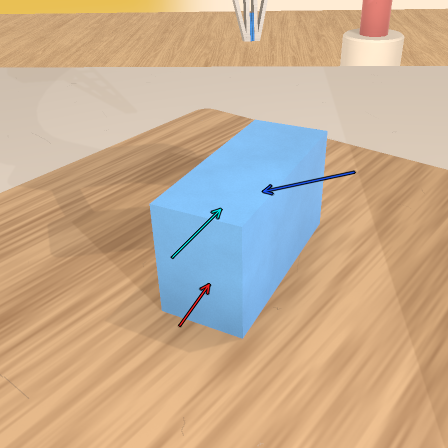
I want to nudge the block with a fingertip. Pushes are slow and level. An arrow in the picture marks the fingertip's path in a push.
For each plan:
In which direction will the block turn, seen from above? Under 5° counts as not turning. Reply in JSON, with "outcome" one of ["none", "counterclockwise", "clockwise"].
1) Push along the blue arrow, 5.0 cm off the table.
{"outcome": "counterclockwise"}
